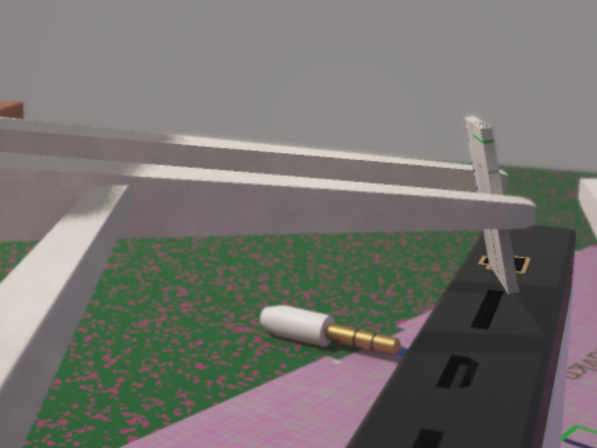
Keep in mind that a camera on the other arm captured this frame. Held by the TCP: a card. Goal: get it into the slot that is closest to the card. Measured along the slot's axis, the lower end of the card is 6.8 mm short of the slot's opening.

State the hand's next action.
Tilt the card's top 13.0° right, pivoting on its lower end. Roll it 16.5° clockwise, as seen from its top. Move the card 2.6 mm left and 0.5 mm away from the camera. Then guide it straight in.
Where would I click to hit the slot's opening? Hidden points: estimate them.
(488, 308)
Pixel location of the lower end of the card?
(503, 278)
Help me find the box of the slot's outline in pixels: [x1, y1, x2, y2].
[470, 289, 504, 329]
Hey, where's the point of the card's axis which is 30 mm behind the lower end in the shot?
(478, 131)
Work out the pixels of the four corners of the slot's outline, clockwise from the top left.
(488, 289), (504, 291), (488, 329), (470, 327)
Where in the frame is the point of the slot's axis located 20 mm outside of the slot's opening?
(494, 211)
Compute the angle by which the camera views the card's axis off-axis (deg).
74.3°
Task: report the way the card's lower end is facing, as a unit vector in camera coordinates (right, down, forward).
[0.18, 0.98, 0.10]
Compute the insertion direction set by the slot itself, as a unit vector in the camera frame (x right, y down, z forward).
[-0.04, 0.99, 0.15]
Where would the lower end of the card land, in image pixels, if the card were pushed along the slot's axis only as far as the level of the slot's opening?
(501, 310)
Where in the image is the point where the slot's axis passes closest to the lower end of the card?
(490, 276)
